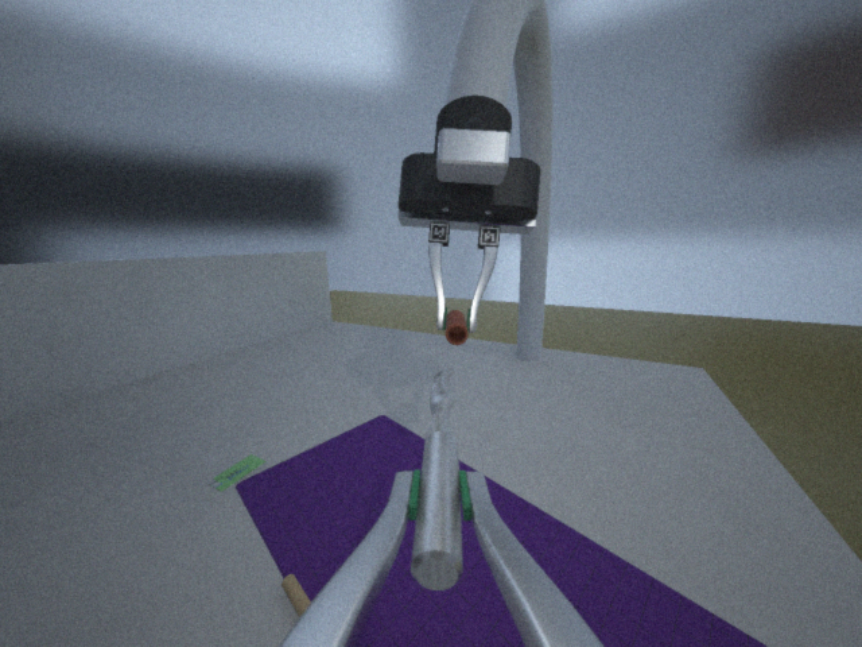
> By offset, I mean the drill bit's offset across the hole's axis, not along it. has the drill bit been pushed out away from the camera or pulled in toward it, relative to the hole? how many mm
pushed out away from the camera, 5 mm
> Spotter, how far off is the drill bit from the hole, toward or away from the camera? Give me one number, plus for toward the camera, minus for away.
-5 mm
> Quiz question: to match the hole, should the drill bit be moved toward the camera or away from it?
Toward it
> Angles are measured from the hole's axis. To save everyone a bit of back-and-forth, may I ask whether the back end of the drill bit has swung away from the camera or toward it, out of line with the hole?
Away
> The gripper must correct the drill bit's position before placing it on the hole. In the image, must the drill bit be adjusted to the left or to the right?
To the right
